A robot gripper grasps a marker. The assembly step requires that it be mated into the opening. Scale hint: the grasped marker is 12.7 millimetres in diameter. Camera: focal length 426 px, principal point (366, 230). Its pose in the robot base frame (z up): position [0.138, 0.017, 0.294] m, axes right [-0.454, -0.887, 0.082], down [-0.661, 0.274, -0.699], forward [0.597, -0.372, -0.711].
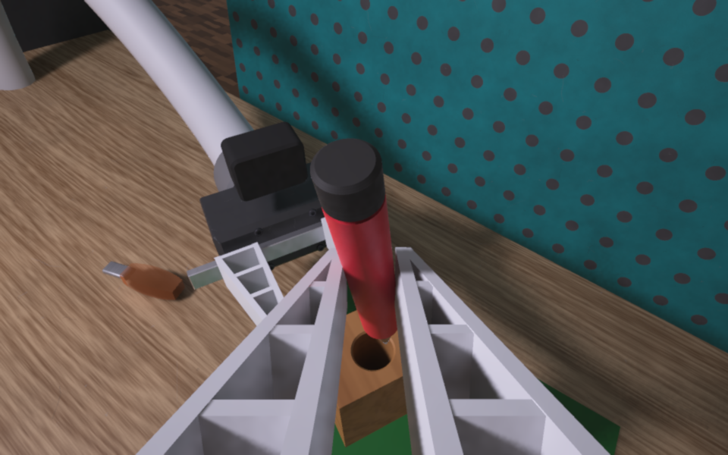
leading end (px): (385, 342)
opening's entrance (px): (373, 349)
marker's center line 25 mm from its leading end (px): (380, 319)
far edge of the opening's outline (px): (373, 331)
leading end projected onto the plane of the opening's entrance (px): (385, 349)

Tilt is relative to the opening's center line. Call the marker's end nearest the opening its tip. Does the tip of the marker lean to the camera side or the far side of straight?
It leans to the far side, by 10°.

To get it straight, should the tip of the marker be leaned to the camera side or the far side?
Lean it 10° to the camera side.

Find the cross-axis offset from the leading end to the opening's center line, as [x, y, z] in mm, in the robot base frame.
[2.2, 4.3, -0.4]

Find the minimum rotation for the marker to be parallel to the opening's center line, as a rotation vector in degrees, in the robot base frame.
[9, 6, -1]

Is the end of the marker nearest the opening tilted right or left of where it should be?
right

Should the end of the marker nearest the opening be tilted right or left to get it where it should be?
left
